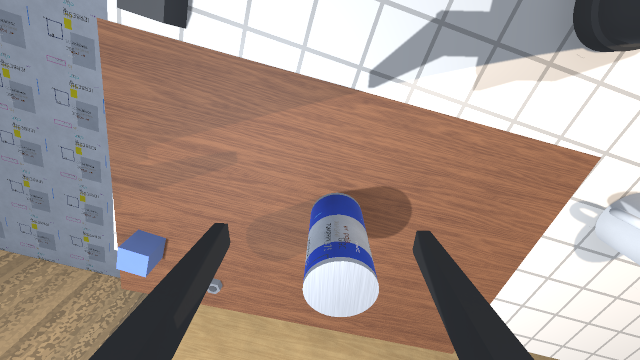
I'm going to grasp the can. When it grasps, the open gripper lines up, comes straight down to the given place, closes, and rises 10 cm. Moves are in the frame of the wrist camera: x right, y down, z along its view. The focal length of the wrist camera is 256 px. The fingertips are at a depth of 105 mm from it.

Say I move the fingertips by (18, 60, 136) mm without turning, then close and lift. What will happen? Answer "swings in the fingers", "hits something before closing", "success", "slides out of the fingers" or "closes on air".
success
